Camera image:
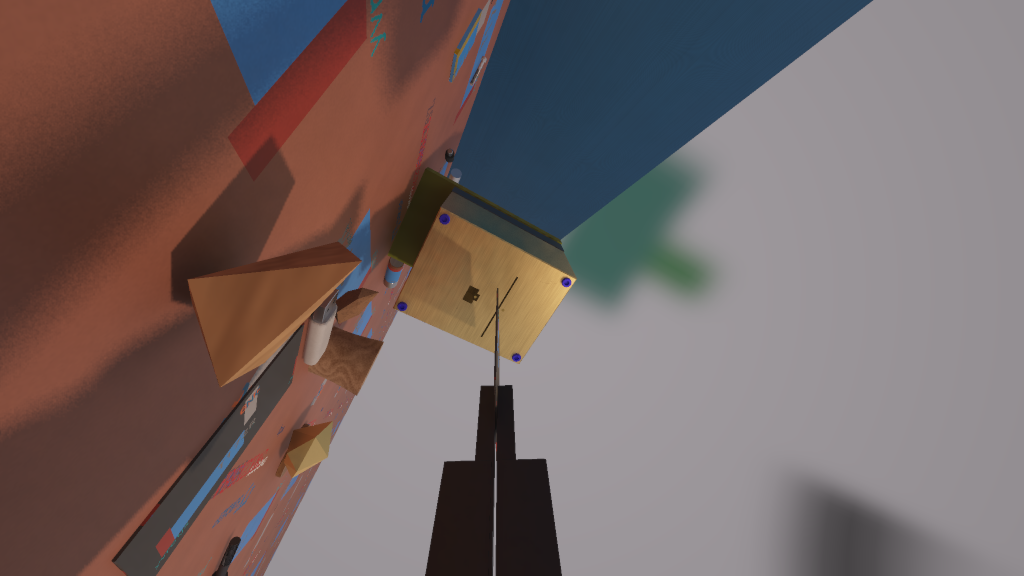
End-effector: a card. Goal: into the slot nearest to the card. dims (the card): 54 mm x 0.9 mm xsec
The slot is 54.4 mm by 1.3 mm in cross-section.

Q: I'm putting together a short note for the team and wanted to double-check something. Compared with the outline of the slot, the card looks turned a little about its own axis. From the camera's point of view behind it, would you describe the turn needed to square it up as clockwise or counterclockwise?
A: Clockwise

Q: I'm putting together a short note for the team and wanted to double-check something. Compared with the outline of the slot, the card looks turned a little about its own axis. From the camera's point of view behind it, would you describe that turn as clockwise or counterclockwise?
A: Counterclockwise

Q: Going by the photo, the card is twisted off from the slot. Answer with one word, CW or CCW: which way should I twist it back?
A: CW
